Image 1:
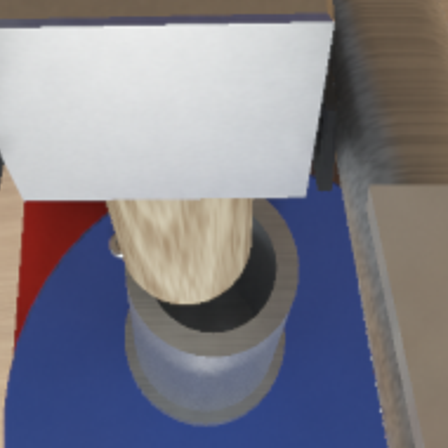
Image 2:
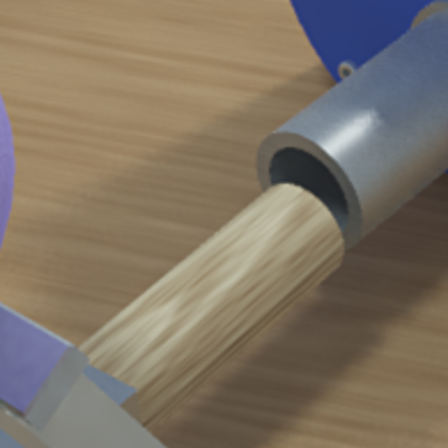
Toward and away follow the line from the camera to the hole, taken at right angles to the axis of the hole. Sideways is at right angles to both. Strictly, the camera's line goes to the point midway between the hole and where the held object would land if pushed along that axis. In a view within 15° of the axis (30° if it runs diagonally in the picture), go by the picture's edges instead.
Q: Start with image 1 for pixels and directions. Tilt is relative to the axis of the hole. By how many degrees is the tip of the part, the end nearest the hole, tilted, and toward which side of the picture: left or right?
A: 2° to the right

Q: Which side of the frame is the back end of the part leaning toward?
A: Left

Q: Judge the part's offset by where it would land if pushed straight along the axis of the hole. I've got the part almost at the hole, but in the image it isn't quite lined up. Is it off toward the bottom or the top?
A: top

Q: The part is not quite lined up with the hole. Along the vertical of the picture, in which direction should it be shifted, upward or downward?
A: Downward

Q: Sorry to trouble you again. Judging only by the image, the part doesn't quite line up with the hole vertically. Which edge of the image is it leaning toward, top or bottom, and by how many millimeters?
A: Top, 2.5 mm

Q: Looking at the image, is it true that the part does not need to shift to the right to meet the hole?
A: No

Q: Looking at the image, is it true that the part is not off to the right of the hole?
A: Yes
